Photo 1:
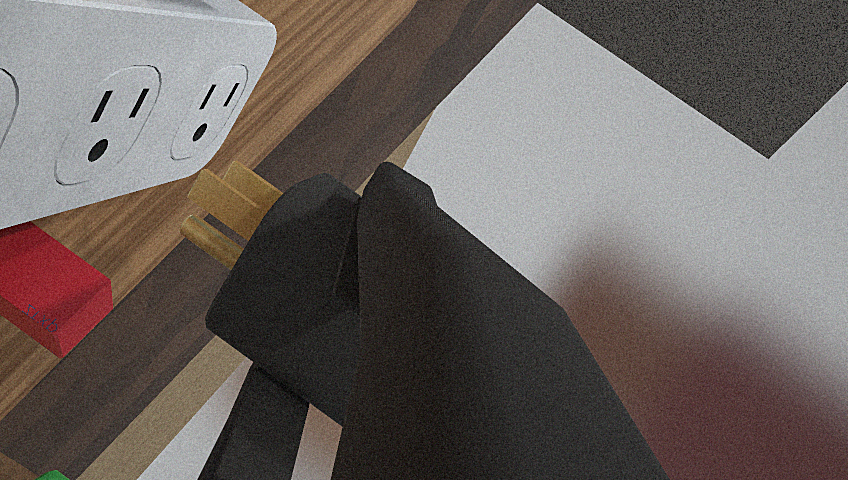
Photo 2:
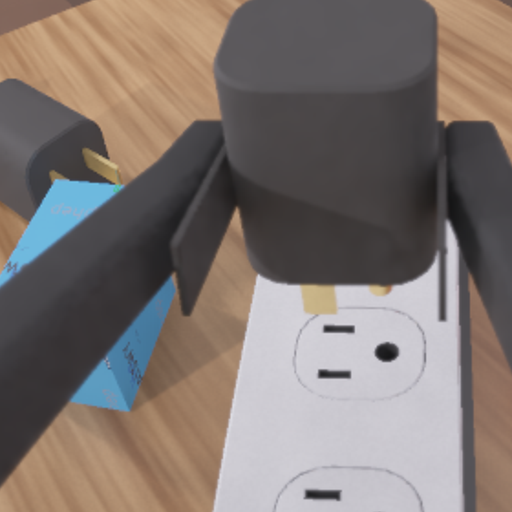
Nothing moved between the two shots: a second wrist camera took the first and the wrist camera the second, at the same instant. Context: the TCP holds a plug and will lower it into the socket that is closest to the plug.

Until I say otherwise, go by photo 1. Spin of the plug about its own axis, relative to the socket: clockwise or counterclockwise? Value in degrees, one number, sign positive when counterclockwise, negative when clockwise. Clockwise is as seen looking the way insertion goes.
0
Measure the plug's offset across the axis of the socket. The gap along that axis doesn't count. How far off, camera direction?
3.2 mm too close to the camera.
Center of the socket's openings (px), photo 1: (110, 126)
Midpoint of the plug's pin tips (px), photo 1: (199, 198)
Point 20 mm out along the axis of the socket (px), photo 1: (190, 183)
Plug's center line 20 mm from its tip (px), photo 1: (282, 258)
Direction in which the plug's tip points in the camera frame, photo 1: [-0.82, -0.58, 0.05]
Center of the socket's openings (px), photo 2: (360, 351)
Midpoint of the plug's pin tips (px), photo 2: (350, 288)
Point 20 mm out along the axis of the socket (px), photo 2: (353, 290)
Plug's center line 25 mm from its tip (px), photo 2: (341, 193)
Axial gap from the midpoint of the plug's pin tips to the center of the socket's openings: 24.4 mm
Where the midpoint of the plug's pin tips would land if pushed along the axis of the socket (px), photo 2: (358, 364)
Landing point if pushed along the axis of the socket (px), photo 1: (100, 127)
